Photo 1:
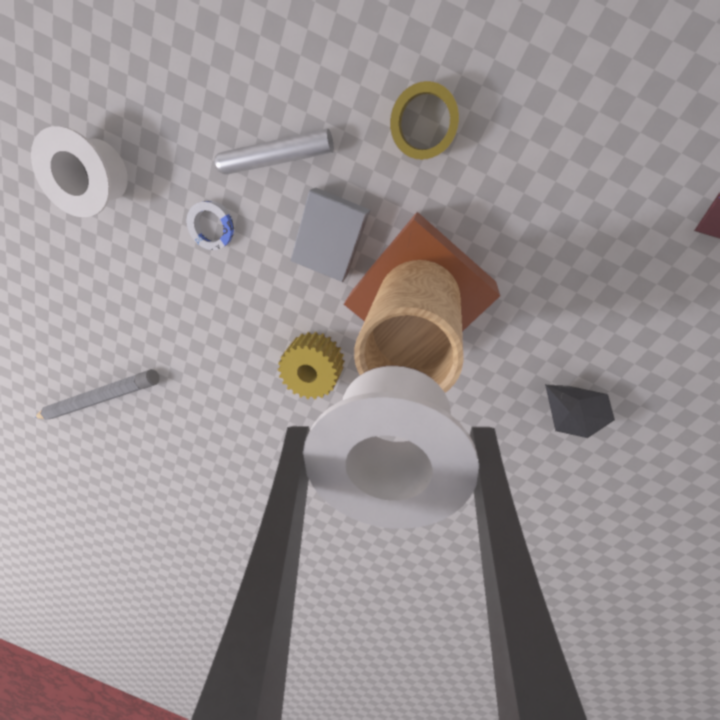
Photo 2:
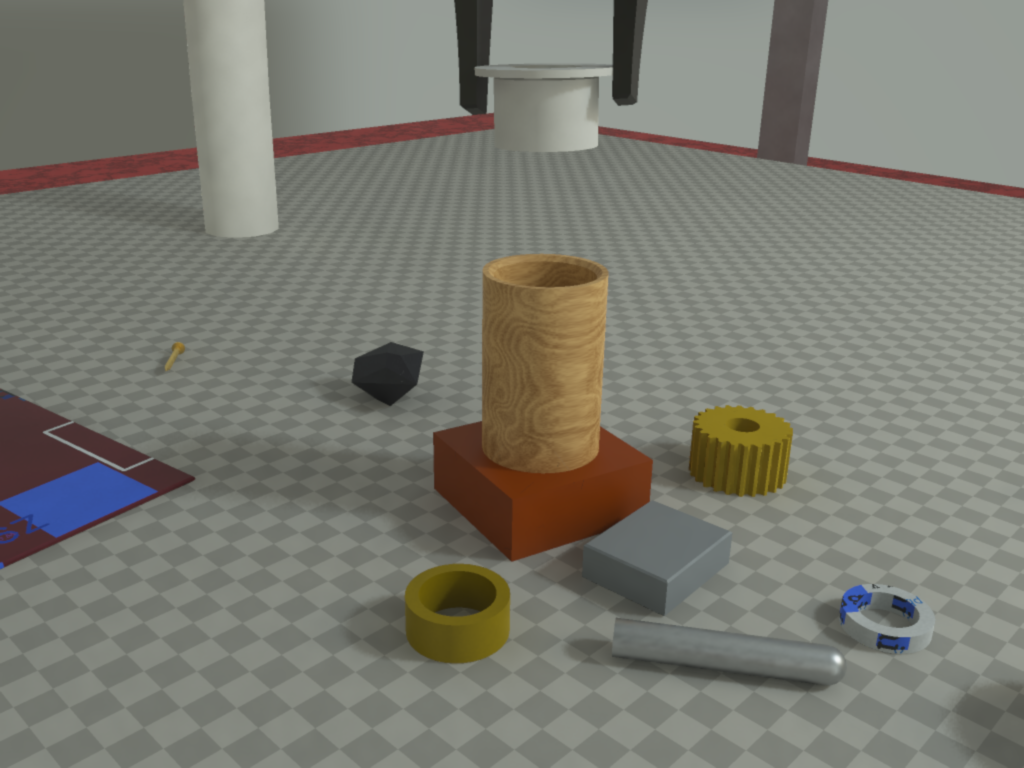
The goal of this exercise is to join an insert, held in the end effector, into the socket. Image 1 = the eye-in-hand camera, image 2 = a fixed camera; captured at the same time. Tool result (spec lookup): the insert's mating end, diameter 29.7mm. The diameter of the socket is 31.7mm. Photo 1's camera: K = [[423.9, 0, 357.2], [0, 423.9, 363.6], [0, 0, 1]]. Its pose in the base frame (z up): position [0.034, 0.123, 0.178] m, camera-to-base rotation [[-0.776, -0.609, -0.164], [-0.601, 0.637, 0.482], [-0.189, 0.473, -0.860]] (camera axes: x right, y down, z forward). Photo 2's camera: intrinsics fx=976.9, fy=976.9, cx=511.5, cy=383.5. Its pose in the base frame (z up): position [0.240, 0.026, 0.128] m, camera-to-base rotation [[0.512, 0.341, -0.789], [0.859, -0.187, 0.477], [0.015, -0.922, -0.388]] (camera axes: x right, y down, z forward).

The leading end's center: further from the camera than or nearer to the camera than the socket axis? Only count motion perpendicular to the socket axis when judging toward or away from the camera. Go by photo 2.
Nearer
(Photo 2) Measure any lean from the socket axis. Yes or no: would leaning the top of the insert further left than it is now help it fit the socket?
no
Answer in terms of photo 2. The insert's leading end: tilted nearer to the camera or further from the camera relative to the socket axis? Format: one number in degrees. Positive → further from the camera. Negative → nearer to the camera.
-2
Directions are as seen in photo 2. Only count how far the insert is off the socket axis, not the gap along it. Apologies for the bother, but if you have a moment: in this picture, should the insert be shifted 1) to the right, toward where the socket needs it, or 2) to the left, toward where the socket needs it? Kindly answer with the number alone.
1
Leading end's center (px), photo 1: [395, 413]
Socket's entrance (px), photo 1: [407, 358]
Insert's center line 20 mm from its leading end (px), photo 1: [388, 464]
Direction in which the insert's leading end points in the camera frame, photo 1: [0.15, -0.50, 0.85]
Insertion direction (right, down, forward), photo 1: [0.19, -0.47, 0.86]
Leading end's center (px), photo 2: [546, 145]
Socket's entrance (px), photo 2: [545, 270]
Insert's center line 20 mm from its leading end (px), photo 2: [546, 72]
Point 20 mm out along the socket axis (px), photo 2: [547, 205]
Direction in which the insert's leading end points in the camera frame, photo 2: [0.01, 0.94, 0.35]
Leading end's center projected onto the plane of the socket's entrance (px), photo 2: [542, 273]
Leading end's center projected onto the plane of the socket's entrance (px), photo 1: [407, 350]
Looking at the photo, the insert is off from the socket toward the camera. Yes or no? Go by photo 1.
Yes
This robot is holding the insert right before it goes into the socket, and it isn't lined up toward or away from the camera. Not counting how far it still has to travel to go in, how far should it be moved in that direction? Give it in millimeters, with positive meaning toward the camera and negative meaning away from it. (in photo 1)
-3.0 mm
